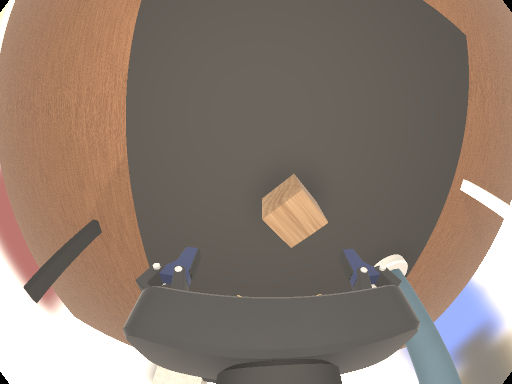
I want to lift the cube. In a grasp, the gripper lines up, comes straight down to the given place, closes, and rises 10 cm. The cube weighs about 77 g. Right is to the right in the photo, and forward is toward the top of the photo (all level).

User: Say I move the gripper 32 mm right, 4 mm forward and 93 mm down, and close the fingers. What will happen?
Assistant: It slips out as the fingers close.

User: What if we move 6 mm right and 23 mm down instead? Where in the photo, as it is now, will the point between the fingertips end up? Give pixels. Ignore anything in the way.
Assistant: (278, 236)

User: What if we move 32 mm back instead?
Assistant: (269, 286)

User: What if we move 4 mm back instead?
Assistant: (271, 261)

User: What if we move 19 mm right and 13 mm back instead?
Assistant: (297, 269)

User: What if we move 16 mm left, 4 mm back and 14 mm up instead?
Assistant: (247, 275)

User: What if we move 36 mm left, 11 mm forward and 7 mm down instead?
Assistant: (219, 236)

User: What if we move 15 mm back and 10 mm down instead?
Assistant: (270, 262)

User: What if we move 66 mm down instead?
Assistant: (268, 210)
